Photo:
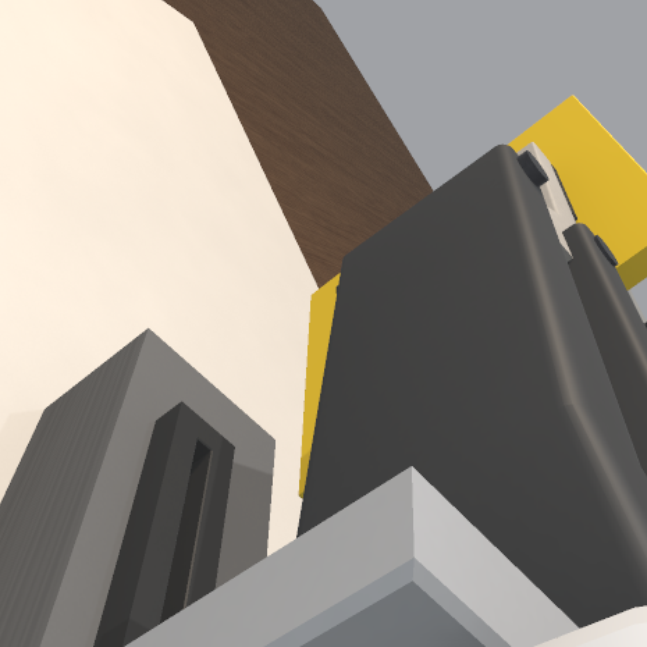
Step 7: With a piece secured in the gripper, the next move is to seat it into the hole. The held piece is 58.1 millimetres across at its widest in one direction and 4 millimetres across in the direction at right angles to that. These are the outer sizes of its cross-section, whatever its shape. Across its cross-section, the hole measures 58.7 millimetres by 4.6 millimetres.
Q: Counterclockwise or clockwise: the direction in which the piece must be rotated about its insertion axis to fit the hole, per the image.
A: counterclockwise
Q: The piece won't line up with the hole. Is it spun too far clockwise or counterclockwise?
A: It's spun 2.2° too far clockwise.
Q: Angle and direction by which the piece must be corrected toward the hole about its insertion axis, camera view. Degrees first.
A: 2.2° counterclockwise
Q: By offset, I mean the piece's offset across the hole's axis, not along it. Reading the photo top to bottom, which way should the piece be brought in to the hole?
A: Toward the bottom
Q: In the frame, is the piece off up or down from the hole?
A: up
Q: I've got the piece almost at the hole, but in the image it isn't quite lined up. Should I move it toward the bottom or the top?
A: bottom
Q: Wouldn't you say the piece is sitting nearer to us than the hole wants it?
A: Yes
